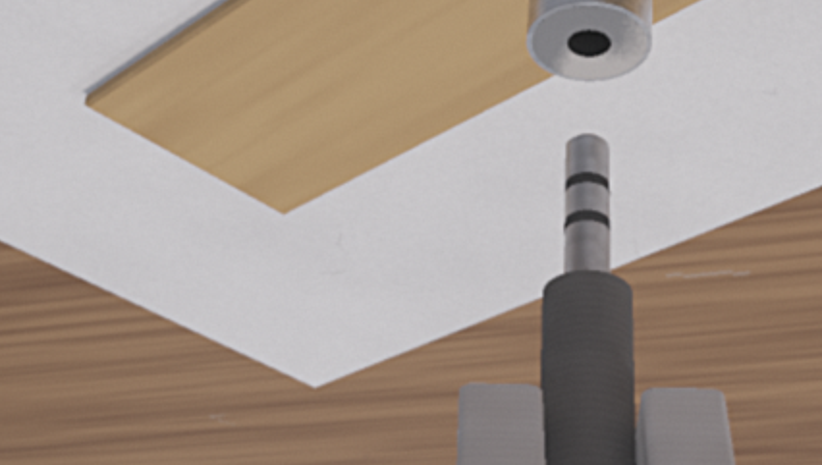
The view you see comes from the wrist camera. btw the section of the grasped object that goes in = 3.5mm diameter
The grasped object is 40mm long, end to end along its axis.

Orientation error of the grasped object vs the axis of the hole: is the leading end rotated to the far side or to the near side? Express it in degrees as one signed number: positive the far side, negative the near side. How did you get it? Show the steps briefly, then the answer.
If it were straight, the grasped object would be seen about 55° from end-on
It's seen about 53° from end-on
Its back end leans 55 - 53 = 2° to the near side, so its leading end points to the far side
=> +2
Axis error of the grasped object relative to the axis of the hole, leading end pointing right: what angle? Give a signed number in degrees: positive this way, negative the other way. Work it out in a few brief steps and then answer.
Leading end at (587, 142)
20 mm back along its center line: (587, 366)
If it were straight, that would be at (582, 371)
The difference has a component of 4.6 px right
At about 14.1 px/mm, that's 4.6 / 14.1 = 0.3 mm
Its back end leans asin(0.3 / 20) = 1° that way, so its leading end points left
=> -1
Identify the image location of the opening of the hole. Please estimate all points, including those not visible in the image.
(589, 43)
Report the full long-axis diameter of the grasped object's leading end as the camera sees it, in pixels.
31 px
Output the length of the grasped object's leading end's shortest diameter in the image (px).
19 px
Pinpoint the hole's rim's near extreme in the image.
(589, 28)
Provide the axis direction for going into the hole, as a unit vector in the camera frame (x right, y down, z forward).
[0.05, -0.82, 0.57]
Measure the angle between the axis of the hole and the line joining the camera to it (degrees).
51 deg
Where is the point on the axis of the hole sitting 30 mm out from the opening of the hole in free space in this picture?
(582, 370)
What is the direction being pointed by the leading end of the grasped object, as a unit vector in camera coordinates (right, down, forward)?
[0.04, -0.80, 0.60]
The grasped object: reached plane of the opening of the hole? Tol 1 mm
No
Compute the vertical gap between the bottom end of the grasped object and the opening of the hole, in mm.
10.1 mm
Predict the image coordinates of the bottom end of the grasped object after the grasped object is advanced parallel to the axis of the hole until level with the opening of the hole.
(589, 43)
